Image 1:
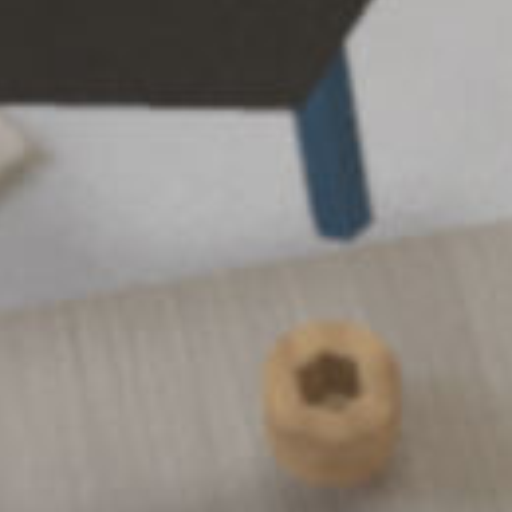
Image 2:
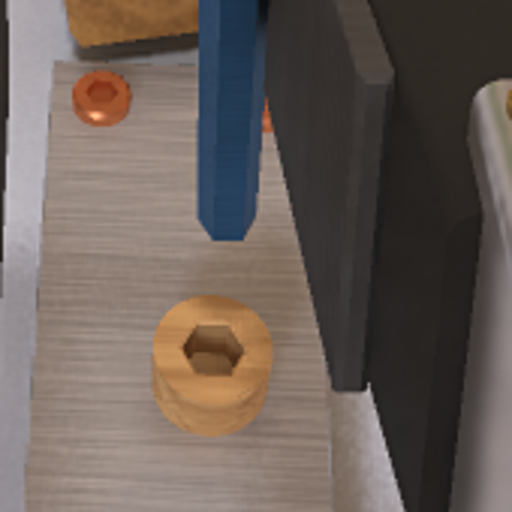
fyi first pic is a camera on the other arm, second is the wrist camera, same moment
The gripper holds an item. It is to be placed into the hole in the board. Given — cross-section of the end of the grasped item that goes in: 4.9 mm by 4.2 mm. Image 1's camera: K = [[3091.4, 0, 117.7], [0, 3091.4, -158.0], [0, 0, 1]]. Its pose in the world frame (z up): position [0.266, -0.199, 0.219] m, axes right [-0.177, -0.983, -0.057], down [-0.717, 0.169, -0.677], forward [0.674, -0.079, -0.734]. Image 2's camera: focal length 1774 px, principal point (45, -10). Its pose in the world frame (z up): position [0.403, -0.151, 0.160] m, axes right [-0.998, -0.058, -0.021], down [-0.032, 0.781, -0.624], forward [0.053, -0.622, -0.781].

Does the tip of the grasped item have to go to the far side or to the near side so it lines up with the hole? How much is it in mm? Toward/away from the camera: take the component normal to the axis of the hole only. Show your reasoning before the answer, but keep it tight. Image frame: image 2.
Image 2: lower end at (226, 218), hole at (213, 348)
Image 1: lower end at (342, 219), hole at (331, 379)
Let g be the gap along the axis, d the offset away from image 2's camera, and s the offset to the right in image 2
s ≈ -0.1 mm
In image 2 it looks 10.5 mm out along the axis: 0.46 g + 0.89 d = 10.5
In image 1 it looks 0.9 mm across the axis (right is positive): 0.99 d + 0.11 s = 0.9
Solving: g = 21.0 mm, d = 0.9 mm
Final answer: Near side, 0.9 mm
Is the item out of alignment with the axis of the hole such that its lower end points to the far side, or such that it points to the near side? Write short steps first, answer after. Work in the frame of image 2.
If it were straight, the item would be seen about 32° from end-on
It's seen about 26° from end-on
Its upper end leans 32 - 26 = 6° to the near side, so its lower end points to the far side
Final answer: Far side
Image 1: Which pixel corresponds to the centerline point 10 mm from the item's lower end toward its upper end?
(327, 134)
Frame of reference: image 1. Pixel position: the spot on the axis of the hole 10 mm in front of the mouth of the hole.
(330, 306)
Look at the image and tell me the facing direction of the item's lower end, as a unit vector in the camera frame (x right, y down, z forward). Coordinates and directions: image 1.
[0.15, 0.69, 0.71]
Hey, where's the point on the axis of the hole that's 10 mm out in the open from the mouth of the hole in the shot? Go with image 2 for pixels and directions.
(219, 294)
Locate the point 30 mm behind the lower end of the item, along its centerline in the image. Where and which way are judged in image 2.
(234, 22)
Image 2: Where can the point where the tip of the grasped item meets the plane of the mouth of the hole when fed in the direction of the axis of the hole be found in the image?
(213, 339)
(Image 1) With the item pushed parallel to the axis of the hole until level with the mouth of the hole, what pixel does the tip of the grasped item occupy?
(343, 377)
